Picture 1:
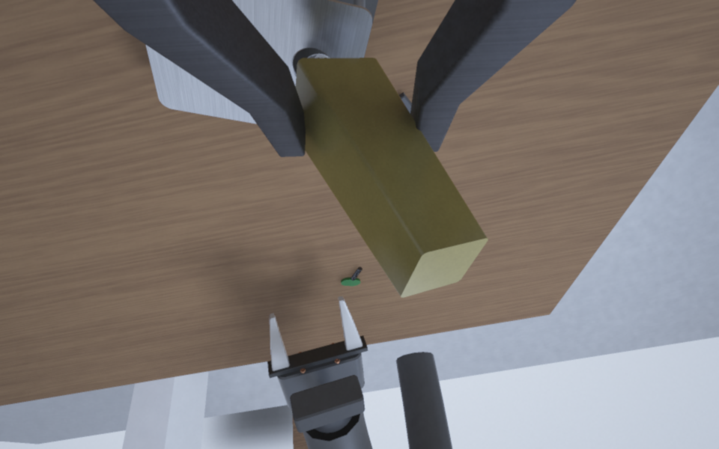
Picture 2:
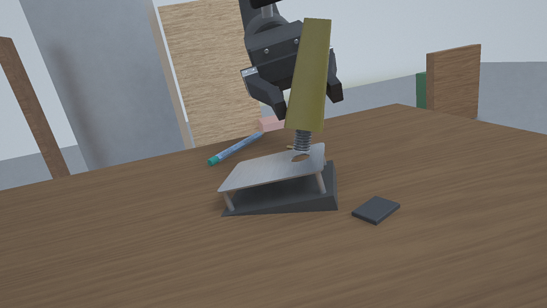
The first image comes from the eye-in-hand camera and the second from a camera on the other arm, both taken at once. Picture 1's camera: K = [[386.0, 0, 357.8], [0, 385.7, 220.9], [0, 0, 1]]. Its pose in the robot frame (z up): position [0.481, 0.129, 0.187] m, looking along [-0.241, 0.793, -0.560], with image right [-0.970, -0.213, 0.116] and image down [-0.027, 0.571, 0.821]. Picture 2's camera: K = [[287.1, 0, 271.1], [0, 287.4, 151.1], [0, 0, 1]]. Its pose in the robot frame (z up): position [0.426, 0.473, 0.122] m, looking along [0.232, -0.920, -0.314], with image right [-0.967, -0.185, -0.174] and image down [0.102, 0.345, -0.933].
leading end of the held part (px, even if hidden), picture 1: [316, 70]
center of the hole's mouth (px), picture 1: [311, 67]
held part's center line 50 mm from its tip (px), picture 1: [361, 140]
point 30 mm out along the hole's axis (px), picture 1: [305, 109]
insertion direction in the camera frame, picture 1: [0.02, -0.81, 0.59]
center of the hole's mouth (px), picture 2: [300, 157]
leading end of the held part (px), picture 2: [301, 150]
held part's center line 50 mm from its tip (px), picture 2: [308, 94]
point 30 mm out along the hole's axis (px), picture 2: [290, 126]
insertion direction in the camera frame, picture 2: [0.30, 0.91, 0.28]
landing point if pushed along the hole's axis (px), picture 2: [302, 156]
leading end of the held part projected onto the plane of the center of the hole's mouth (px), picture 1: [317, 63]
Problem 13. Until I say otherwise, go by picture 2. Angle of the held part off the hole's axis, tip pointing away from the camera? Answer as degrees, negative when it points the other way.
-3
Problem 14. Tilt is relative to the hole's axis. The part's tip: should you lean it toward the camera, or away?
away
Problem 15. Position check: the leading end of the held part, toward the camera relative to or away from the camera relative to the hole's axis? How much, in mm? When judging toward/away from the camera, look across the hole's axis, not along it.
away, 2 mm
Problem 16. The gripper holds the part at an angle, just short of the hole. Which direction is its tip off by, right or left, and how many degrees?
Left, 23 degrees
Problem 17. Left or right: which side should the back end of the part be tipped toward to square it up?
Left
